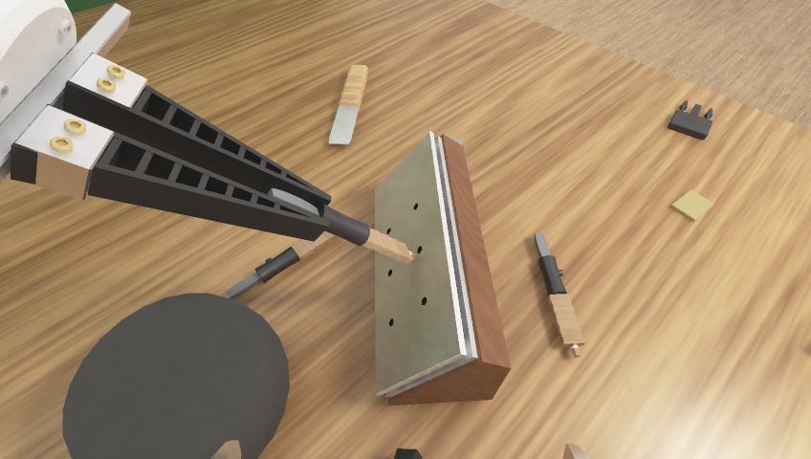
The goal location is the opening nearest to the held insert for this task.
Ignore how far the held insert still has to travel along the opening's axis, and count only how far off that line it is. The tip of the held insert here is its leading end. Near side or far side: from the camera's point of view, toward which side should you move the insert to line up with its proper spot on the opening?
Near side

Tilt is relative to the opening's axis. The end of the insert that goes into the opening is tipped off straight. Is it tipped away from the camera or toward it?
away

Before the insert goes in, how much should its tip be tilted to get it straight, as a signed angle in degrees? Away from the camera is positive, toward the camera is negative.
-13°

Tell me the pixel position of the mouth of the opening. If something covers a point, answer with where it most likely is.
(419, 249)

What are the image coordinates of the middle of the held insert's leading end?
(413, 257)

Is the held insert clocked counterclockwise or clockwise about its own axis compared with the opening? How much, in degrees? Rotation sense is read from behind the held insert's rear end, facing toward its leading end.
Unclear from this view: somewhere between 32° clockwise and 23° counterclockwise. I'd look again from closer, or from another side.

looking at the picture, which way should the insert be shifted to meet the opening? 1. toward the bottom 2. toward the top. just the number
2

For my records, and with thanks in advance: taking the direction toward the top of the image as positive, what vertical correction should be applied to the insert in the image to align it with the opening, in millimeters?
+4.9 mm

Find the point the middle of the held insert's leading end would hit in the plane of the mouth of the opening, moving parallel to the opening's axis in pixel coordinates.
(414, 257)
